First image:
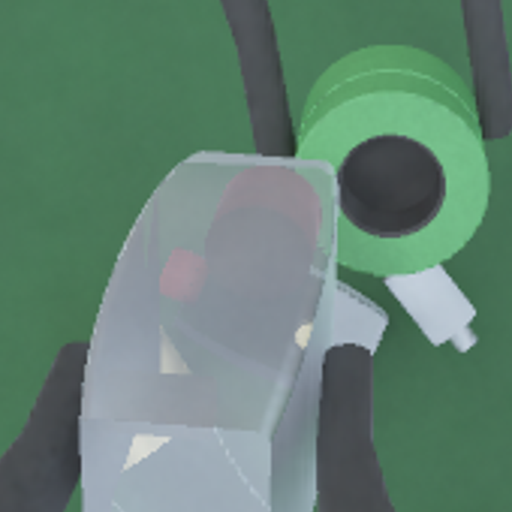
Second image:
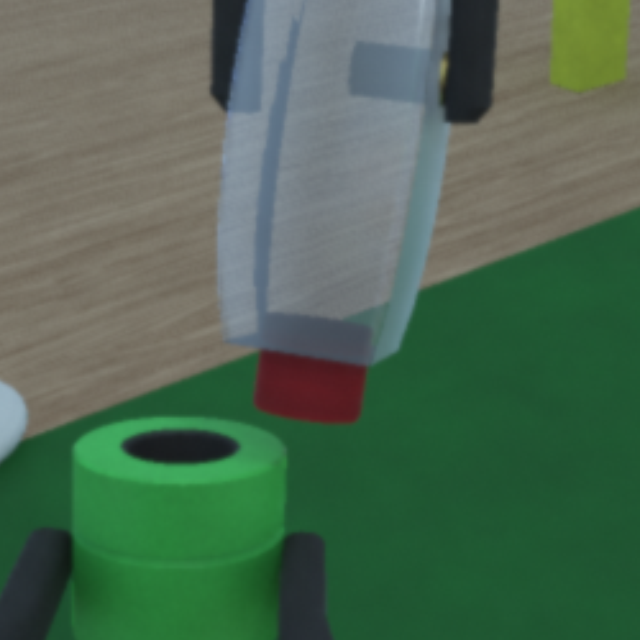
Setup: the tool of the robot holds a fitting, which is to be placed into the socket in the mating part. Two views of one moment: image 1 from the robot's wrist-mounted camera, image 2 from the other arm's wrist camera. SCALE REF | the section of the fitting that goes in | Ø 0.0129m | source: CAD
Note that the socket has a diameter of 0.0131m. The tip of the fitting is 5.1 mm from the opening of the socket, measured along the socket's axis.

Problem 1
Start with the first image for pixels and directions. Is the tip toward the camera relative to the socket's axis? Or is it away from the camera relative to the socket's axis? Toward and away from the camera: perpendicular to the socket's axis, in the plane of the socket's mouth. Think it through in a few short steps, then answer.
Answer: The first image: tip at [271, 208], socket at [390, 186]
The second image: tip at [306, 412], socket at [180, 445]
Let g be the gap along the axis, d the offset away from the first image's camera, and s the offset to the right in the first image
s ≈ -14.8 mm
In the first image it looks 2.5 mm out along the axis: 0.36 g + 0.93 d + 0.1 s = 2.5
In the second image it looks 4.0 mm out along the axis: 0.95 g + 0.28 d + 0.11 s = 4.0
Solving: g = 5.3 mm, d = 2.2 mm
So: Away
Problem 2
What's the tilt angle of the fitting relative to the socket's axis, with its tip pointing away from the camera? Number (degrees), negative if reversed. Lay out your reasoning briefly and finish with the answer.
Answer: If it were straight, the fitting would be seen about 22° from end-on
It's seen about 31° from end-on
Its back end leans 31 - 22 = 9° away from the camera, so its tip points toward the camera
So: -9
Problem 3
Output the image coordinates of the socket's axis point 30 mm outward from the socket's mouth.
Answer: [392, 284]
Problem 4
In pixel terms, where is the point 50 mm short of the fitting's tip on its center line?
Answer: [193, 469]
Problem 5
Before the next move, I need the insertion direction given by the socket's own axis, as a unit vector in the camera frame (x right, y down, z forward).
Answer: [-0.02, -0.30, 0.96]
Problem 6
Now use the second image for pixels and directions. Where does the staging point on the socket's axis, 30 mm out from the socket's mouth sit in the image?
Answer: [185, 196]
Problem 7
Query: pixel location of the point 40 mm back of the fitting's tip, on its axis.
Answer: [353, 74]
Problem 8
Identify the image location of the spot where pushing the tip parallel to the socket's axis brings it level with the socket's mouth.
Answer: [304, 454]
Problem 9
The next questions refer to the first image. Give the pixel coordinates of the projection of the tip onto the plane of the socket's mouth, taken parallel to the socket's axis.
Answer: [274, 193]
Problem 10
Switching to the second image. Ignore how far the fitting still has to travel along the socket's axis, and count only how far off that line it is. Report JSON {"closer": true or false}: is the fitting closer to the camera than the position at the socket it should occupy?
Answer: {"closer": true}
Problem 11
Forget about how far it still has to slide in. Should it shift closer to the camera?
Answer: No
